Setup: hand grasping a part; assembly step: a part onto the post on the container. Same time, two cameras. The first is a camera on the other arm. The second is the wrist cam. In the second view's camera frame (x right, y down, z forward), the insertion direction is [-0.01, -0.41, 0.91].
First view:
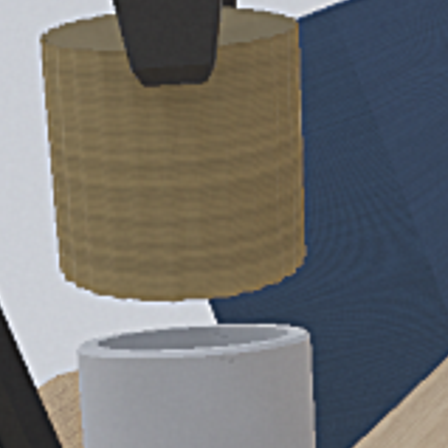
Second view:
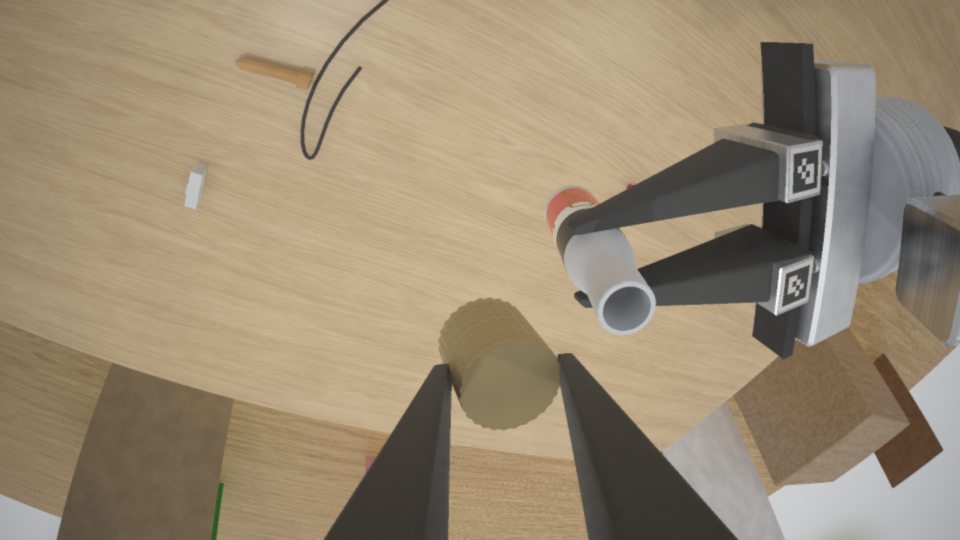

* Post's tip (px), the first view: (192, 337)
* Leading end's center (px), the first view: (182, 258)
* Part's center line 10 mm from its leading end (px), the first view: (175, 142)
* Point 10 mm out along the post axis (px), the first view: (182, 170)
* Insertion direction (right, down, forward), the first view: [0.07, 0.98, 0.19]
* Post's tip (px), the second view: (627, 309)
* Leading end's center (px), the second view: (483, 339)
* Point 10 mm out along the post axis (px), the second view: (639, 331)
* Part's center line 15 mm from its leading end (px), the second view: (504, 375)
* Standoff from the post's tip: 2.9 mm
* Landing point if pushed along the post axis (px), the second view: (483, 332)
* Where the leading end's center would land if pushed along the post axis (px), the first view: (184, 293)
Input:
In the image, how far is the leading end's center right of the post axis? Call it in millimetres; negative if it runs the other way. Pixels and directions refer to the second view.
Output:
-32.9
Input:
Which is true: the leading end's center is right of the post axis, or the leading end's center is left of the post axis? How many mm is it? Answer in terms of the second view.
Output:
Left, 32.9 mm
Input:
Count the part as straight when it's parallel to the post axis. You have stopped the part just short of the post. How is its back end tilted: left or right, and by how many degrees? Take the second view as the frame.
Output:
Right, 16°
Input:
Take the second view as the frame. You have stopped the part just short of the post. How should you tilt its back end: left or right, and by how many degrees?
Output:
Left, 16°
